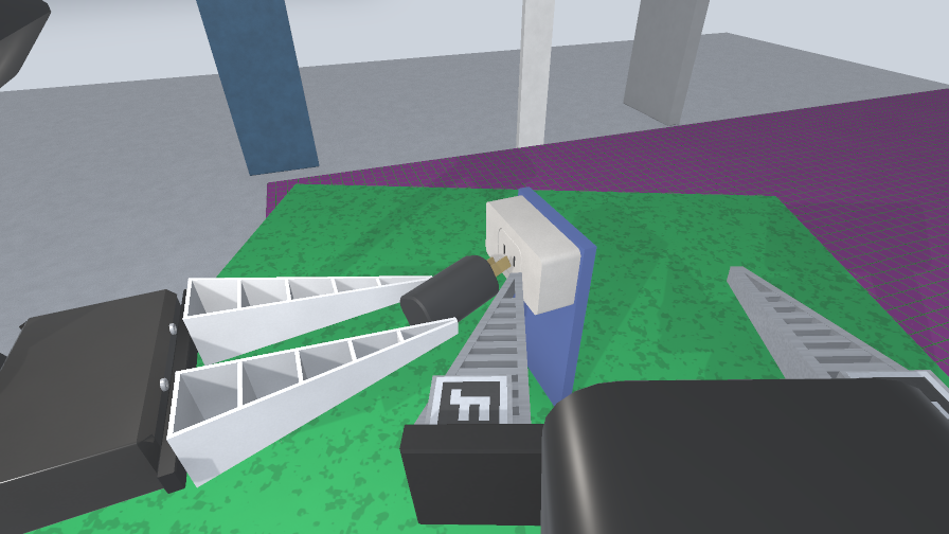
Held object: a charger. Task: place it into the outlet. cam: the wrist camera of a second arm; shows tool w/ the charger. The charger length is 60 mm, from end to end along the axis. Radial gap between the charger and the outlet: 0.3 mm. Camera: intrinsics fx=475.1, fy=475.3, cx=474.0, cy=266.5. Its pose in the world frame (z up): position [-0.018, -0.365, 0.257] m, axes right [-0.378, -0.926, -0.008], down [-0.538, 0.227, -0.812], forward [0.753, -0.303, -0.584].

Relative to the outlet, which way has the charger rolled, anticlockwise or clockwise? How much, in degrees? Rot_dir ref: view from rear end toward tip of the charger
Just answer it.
Anticlockwise, 29°

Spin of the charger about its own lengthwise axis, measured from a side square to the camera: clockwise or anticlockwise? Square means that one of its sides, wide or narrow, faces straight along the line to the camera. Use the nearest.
Clockwise

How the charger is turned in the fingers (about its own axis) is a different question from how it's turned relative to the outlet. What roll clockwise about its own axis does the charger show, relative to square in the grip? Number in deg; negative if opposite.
-28

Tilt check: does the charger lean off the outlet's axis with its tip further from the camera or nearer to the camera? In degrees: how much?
Further, 15°

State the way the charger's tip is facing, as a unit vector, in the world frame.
[0.36, -0.93, 0.08]

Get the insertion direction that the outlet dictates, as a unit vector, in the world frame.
[0.00, -1.00, 0.00]

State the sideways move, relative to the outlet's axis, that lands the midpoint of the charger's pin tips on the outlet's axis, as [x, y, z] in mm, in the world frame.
[2.2, 0.0, 1.1]

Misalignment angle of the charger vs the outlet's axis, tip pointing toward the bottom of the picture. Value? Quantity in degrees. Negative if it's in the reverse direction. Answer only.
-17

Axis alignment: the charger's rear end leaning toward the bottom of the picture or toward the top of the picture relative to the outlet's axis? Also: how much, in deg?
Down, 17°
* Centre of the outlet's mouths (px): (509, 255)
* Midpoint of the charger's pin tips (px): (501, 261)
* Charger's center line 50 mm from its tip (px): (432, 307)
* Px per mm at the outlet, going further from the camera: 0.7
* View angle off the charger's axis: 56°
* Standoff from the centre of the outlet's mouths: 5.6 mm
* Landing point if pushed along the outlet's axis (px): (510, 258)
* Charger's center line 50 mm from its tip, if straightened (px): (414, 282)
